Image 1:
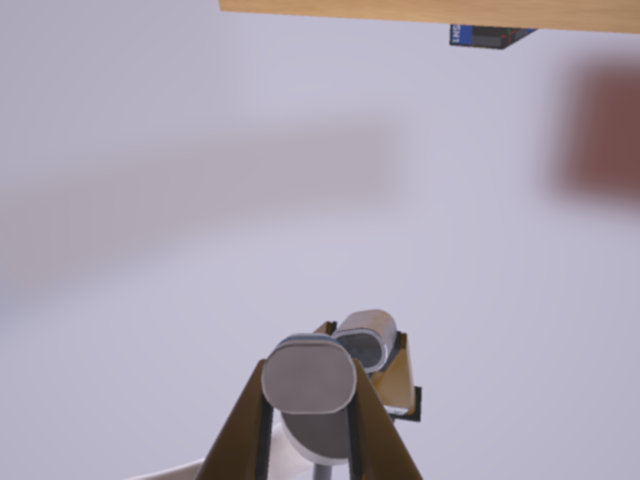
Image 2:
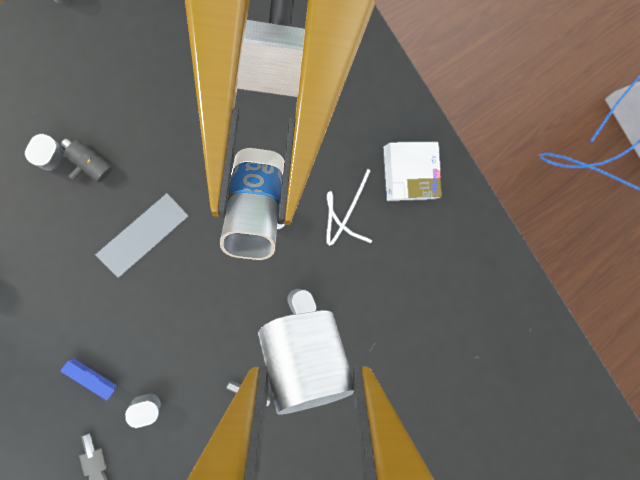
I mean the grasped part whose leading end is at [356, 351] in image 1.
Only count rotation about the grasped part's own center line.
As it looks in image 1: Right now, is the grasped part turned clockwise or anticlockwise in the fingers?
Anticlockwise
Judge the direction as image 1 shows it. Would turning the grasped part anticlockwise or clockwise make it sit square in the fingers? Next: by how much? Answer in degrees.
23° clockwise
